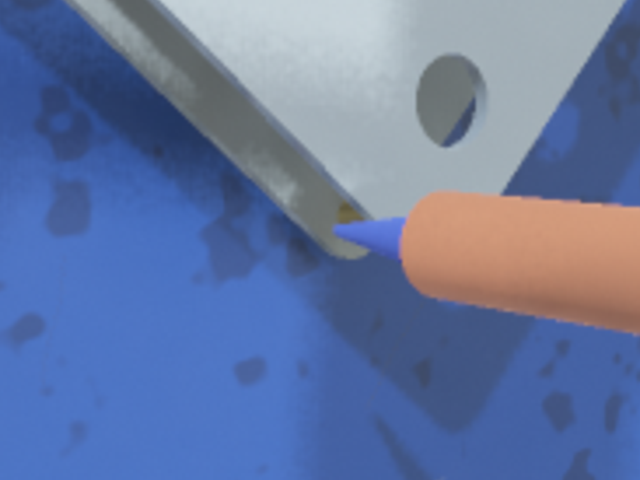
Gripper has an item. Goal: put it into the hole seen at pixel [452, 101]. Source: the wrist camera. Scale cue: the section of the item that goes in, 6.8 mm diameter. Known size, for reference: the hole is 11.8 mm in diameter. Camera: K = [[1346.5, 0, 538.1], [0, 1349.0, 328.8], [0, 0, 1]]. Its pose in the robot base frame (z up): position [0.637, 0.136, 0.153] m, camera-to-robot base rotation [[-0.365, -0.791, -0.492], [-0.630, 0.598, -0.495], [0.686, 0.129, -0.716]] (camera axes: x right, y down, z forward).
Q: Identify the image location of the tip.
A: [338, 230]
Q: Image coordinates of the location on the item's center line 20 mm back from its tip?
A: [446, 245]
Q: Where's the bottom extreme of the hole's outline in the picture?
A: [450, 149]
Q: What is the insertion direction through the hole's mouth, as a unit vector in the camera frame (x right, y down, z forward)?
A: [-0.69, -0.13, 0.72]
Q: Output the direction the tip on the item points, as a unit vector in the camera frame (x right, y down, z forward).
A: [-0.69, -0.13, 0.72]
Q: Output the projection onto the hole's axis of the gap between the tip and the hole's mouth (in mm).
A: 1.3 mm
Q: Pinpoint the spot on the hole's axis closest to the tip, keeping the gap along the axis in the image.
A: [459, 101]
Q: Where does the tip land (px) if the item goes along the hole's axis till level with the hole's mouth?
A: [331, 229]
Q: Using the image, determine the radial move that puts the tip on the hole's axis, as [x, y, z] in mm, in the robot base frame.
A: [3.4, -23.6, 0.0]
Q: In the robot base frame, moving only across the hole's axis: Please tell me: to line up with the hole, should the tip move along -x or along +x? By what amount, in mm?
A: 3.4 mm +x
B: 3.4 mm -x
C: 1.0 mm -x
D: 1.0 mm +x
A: A
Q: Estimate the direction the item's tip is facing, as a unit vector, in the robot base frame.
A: [0.00, 0.00, -1.00]
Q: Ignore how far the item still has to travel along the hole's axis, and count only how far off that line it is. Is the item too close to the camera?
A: Yes.
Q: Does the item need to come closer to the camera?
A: No.
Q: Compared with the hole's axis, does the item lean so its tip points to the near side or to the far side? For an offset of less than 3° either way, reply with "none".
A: none
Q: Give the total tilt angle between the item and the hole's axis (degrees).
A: 0°
